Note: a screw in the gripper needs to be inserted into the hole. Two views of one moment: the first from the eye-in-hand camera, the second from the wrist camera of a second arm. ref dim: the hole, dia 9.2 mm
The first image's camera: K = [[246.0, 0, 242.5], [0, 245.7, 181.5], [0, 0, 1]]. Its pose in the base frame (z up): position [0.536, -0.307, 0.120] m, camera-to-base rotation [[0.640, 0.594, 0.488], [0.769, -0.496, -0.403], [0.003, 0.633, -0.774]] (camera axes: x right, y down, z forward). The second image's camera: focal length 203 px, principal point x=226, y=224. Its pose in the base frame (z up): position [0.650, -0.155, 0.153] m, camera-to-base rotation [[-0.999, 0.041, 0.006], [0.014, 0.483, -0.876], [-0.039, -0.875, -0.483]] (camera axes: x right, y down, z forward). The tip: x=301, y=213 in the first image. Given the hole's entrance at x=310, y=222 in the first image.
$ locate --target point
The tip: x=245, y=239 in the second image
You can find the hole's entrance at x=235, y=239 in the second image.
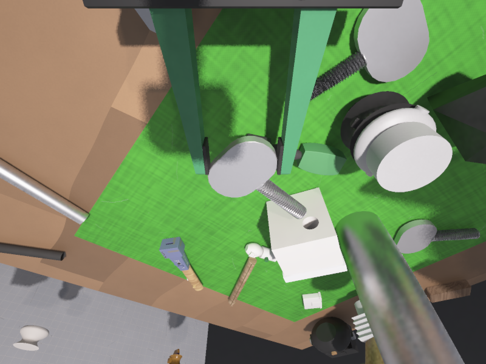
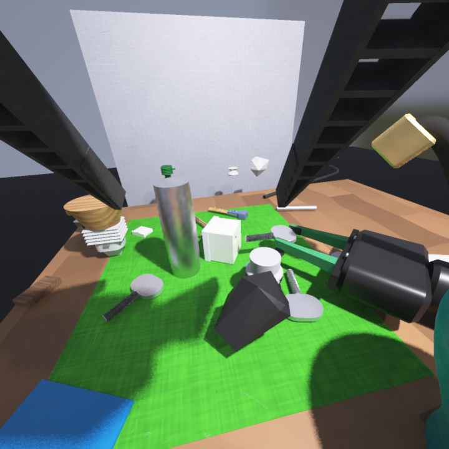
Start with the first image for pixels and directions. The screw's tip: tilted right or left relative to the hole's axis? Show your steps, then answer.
Tip at x=301, y=213
50 mm back along its center line: x=231, y=161
If it were straight, that would be at x=274, y=135
The difference has a component of 49.6 px left
At about 2.3 px/mm, that's 49.6 / 2.3 = 21.6 mm
Its tail end leans asin(21.6 / 50) = 26° that way, so its tip points right
So: Right

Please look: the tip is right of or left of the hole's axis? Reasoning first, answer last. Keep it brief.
Tip at x=301, y=213, hole at x=310, y=222
Gap along the axis ≈ 10.5 mm
Pushed straight in, it lands at x=305, y=225
Its miss has a component of 5.7 px left
Scale that way ≈ 1.81 px/mm
Offset = 5.7 / 1.81 = 3.1 mm
So: Left
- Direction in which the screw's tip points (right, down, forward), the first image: [0.73, 0.52, 0.45]
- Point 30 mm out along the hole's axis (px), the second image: x=262, y=243
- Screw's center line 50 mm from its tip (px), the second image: x=288, y=233
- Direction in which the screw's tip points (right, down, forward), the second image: [-0.99, 0.12, -0.09]
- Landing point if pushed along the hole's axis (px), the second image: x=236, y=237
